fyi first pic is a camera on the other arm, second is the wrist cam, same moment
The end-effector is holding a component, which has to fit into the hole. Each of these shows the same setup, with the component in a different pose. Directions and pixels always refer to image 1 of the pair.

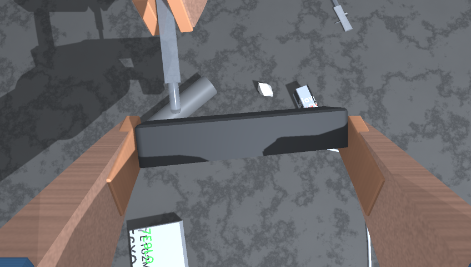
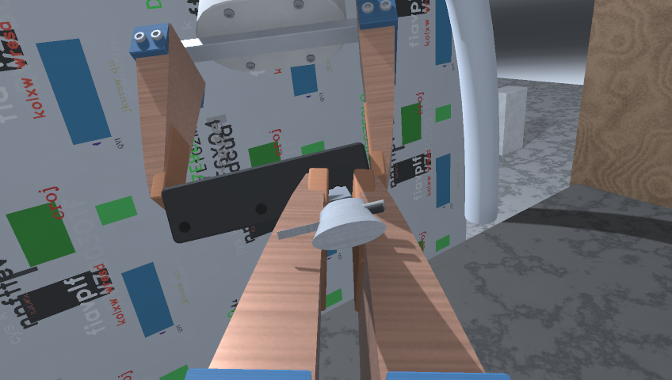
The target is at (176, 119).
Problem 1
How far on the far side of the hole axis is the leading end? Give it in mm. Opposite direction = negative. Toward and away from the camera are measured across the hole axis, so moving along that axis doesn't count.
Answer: 0
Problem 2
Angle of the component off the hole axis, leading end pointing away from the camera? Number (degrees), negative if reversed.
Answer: 0
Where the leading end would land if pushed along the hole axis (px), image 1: (176, 119)

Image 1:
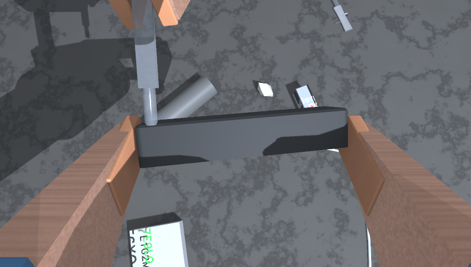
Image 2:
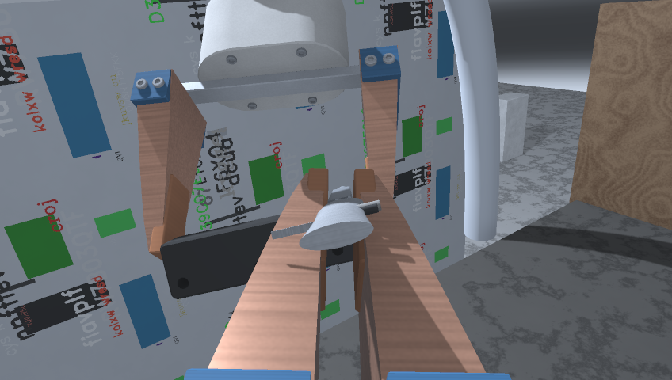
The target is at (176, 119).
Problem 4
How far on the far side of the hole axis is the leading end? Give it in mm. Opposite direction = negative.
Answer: -22
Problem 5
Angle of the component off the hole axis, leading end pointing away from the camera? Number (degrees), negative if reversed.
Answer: 1
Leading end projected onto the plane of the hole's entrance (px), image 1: (151, 125)

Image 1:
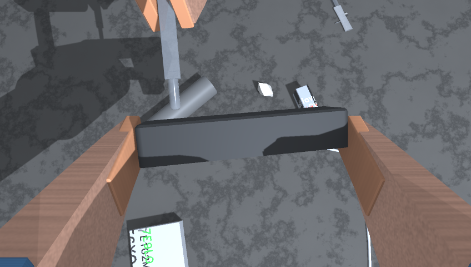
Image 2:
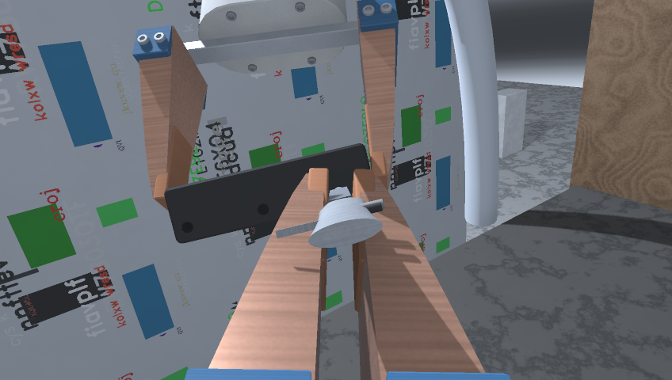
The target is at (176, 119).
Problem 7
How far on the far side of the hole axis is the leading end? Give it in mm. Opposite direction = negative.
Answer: 0
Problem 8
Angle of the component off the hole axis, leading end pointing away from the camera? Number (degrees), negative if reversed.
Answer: 0
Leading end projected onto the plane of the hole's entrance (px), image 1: (176, 119)

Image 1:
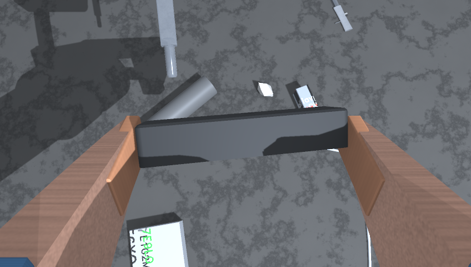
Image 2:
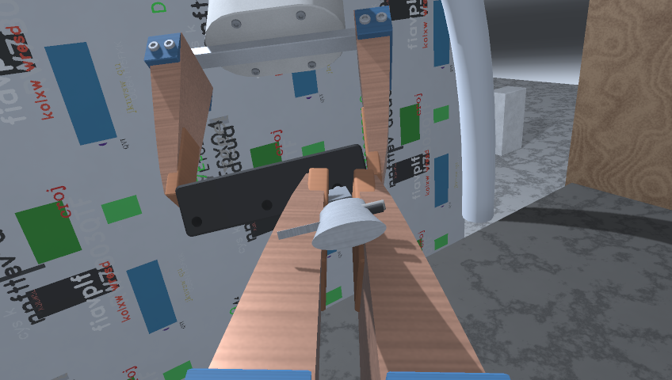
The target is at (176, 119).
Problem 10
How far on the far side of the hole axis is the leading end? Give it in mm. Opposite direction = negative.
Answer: 0
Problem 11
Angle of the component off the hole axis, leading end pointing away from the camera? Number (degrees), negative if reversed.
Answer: 0
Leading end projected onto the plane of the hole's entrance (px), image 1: (176, 119)
